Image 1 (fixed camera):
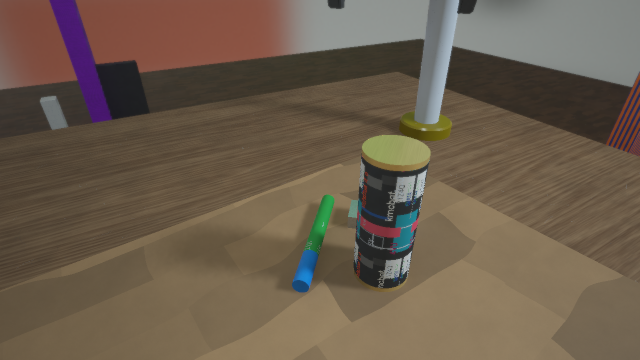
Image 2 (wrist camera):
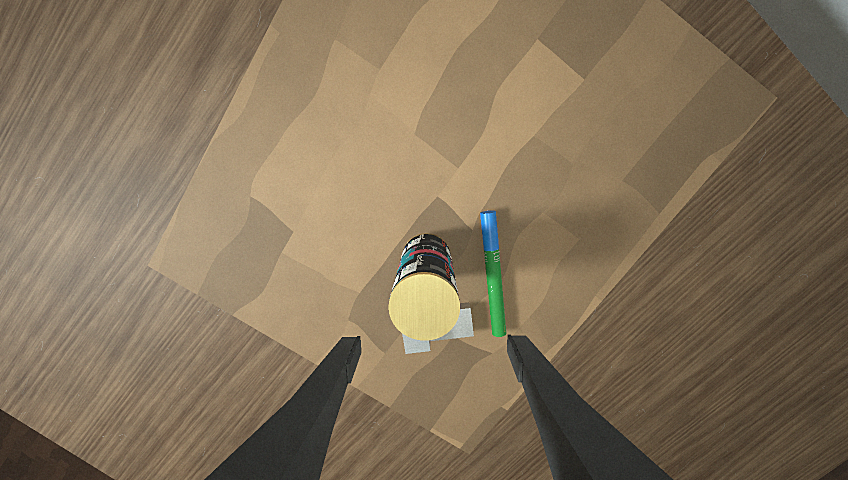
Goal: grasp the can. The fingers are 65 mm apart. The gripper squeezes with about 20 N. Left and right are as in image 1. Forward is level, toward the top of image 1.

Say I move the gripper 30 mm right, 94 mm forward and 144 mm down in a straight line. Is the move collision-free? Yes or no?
Yes
